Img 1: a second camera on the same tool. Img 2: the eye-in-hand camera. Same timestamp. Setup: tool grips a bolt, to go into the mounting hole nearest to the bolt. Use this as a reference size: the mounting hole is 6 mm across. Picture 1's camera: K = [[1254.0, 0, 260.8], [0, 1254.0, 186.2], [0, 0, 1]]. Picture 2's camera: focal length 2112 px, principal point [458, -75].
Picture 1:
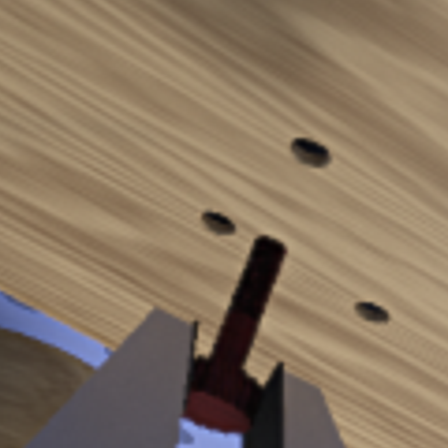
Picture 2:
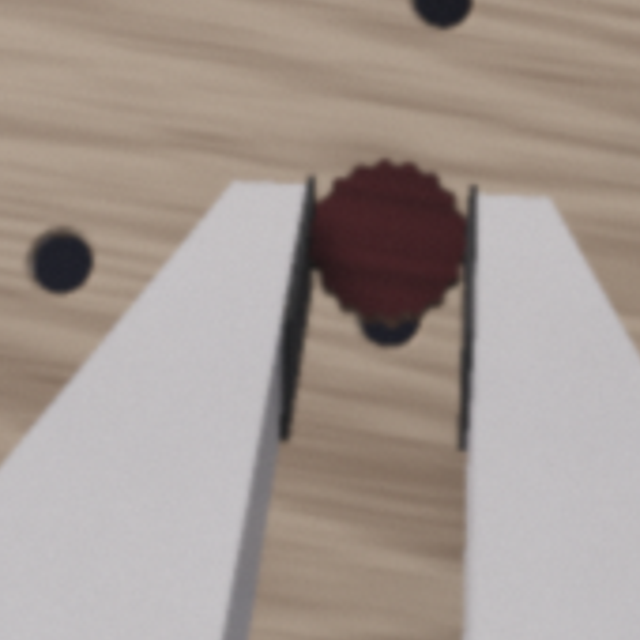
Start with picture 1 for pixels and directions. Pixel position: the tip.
[271, 245]

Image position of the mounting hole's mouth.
[308, 153]

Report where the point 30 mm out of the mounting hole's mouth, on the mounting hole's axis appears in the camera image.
[240, 331]

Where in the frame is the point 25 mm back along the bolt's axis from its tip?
[209, 406]

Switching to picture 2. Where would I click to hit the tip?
[391, 289]

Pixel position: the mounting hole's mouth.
[390, 316]

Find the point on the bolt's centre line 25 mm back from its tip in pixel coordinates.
[388, 239]

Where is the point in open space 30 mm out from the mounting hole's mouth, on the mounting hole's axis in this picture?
[386, 264]

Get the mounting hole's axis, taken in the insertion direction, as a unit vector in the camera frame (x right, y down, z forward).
[-0.02, 0.31, 0.95]

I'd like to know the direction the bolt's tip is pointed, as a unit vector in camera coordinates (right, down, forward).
[-0.02, 0.31, 0.95]

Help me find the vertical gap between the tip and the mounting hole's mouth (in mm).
16.3 mm

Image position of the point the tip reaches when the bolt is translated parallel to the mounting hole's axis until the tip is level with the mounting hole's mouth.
[393, 315]

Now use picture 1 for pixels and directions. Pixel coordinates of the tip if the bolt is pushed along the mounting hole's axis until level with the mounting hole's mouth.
[306, 152]

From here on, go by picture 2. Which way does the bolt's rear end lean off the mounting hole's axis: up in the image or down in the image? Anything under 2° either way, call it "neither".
neither

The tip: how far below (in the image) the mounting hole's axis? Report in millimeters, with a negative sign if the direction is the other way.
0.0
